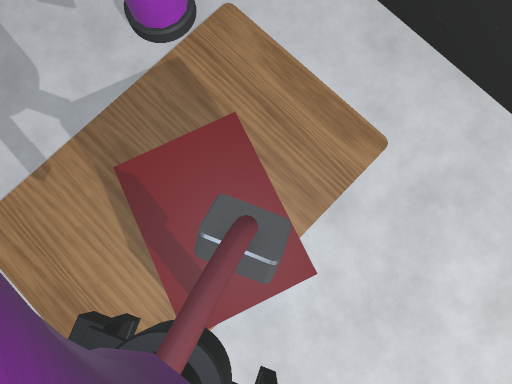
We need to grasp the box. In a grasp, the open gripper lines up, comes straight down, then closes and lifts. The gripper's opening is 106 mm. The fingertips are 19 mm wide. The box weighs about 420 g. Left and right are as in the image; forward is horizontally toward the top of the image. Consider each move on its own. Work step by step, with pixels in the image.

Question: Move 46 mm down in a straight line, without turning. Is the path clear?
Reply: Path of the gripper's tip: [195, 353] to [203, 343]
Height above the table: 111 mm to 65 mm
Nothing is in the way.
Answer: Yes

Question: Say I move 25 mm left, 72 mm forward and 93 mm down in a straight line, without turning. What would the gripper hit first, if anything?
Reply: Path of the gripper's tip: [195, 353] to [189, 265]
Height above the table: 111 mm to 18 mm
After 67 mm, a finger hits the box at [246, 309].
Answer: The box
